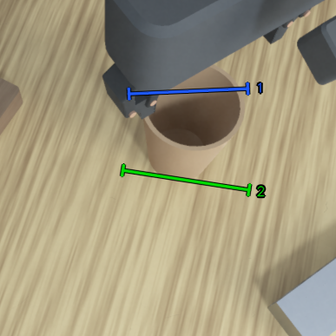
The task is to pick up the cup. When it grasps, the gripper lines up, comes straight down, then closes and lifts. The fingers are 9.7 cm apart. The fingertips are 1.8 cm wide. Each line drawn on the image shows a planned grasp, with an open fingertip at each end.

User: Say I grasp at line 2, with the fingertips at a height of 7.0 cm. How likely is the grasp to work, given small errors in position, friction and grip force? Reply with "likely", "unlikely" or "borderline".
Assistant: unlikely
